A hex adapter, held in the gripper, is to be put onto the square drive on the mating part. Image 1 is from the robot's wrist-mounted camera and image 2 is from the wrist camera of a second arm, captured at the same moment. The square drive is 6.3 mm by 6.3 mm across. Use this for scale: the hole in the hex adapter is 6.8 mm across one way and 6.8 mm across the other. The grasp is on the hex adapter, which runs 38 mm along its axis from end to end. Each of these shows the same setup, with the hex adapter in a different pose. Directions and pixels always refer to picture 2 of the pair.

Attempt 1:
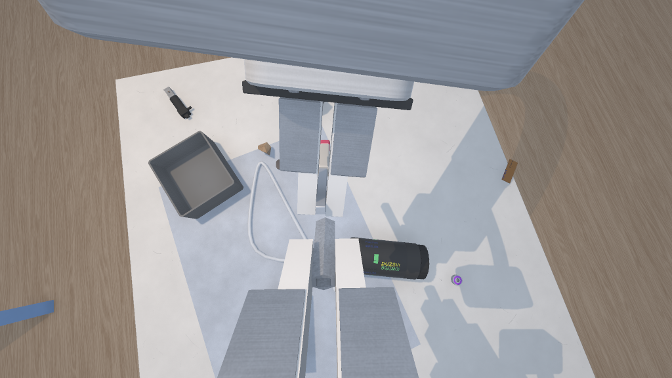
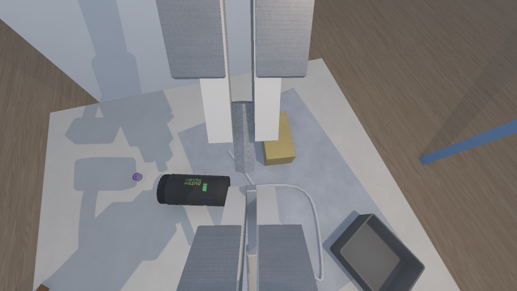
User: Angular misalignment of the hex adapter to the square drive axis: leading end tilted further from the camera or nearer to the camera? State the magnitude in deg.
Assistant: Nearer, 5°
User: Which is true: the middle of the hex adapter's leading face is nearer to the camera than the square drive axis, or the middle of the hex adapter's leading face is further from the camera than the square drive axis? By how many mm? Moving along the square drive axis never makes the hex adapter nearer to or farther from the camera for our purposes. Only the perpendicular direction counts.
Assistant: 0.0 mm
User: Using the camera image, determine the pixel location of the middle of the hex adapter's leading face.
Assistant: [244, 168]
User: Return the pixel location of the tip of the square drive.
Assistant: [251, 187]

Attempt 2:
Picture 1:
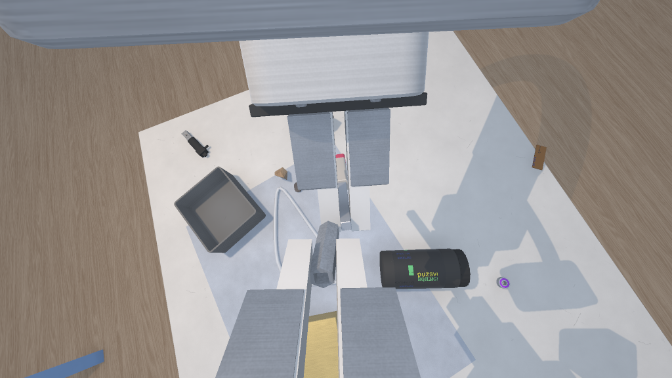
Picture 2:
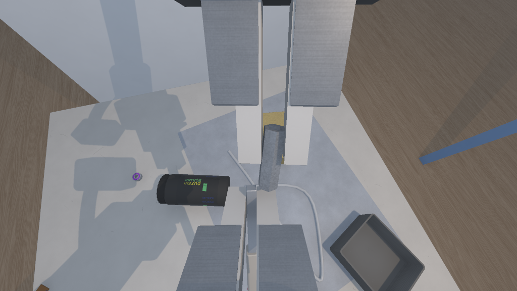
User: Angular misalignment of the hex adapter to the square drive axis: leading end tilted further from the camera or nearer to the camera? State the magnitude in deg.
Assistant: Further, 1°
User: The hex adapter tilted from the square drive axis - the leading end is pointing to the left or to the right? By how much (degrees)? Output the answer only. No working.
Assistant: Left, 5°
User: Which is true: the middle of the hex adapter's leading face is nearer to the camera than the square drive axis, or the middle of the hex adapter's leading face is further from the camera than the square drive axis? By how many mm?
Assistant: Further, 0.8 mm
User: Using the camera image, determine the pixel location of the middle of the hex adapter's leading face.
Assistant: [267, 185]
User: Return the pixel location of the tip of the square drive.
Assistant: [251, 187]

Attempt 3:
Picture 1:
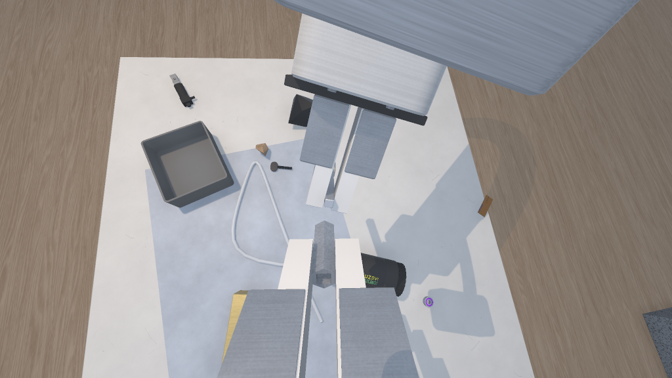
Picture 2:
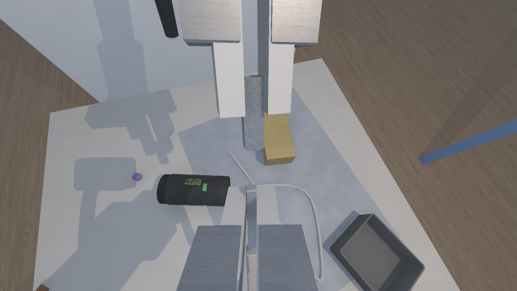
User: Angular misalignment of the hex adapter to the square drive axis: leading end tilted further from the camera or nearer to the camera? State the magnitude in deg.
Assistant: 0°
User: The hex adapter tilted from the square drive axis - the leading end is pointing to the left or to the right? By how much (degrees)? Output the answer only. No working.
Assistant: Right, 1°
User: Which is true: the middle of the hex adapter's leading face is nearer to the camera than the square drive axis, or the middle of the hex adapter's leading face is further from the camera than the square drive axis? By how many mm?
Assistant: Further, 2.1 mm
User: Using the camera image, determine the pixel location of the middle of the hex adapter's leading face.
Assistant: [253, 146]
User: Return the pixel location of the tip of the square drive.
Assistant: [251, 187]

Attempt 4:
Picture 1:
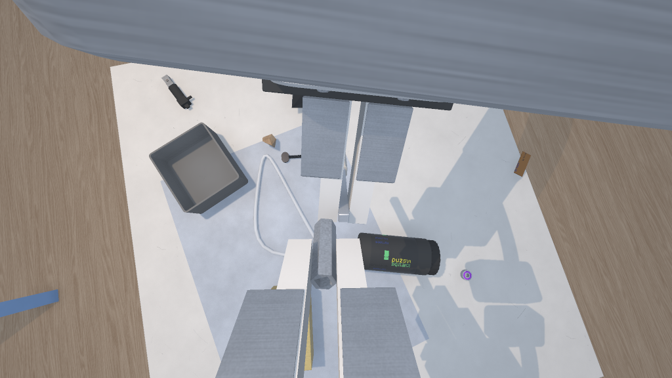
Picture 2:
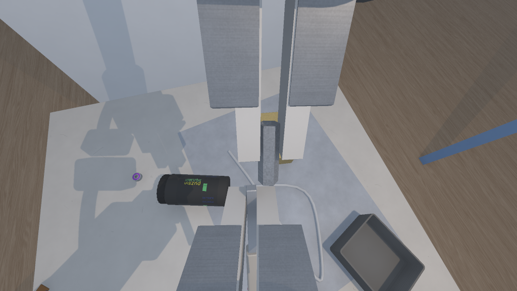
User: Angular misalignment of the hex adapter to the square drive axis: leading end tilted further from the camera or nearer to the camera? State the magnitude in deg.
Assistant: Nearer, 1°
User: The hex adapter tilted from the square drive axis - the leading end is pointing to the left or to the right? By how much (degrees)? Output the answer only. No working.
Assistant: 0°
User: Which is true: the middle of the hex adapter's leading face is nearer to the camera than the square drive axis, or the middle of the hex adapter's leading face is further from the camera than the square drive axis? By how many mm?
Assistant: Further, 5.1 mm
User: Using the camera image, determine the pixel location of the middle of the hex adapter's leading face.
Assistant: [268, 180]
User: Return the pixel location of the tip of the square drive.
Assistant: [251, 187]

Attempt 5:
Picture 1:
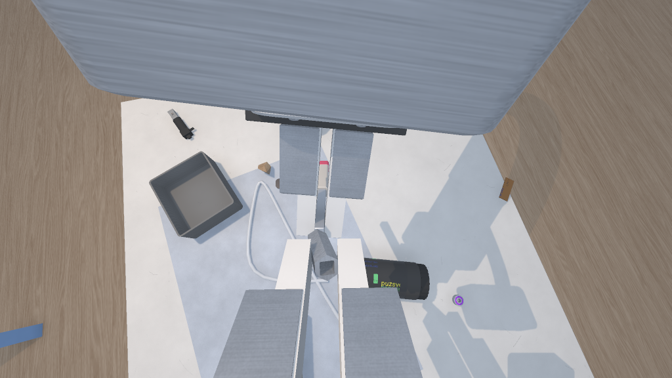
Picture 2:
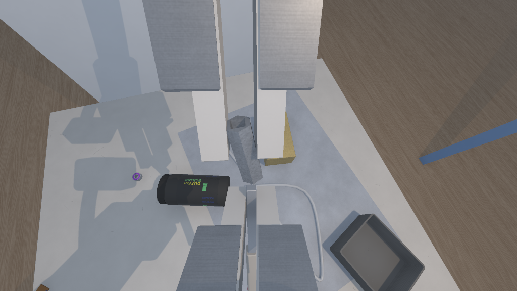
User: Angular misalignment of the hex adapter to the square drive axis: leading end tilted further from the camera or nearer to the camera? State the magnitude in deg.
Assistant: Further, 19°
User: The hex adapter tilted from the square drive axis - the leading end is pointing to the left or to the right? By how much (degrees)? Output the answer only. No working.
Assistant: Right, 9°
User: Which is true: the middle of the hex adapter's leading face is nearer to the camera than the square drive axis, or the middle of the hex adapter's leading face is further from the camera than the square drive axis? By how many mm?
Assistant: Nearer, 3.0 mm
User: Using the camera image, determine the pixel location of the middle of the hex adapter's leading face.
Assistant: [252, 175]
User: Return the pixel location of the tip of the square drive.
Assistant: [251, 187]

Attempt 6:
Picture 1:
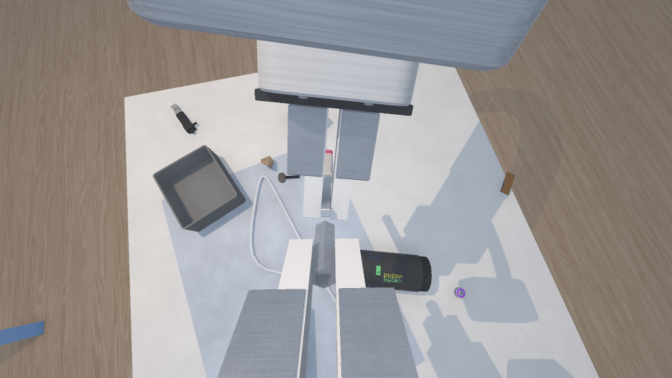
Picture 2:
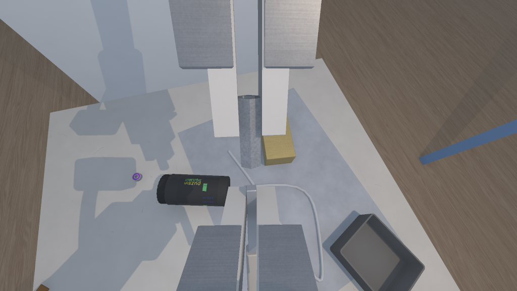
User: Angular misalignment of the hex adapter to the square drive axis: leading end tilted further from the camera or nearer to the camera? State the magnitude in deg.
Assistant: 0°
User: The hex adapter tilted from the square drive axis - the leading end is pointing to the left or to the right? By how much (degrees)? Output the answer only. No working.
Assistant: 0°
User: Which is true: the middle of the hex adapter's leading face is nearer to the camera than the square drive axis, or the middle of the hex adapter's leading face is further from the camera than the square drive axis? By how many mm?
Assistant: 0.0 mm
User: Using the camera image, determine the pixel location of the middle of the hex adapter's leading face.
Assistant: [250, 163]
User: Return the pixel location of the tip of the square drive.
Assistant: [251, 187]
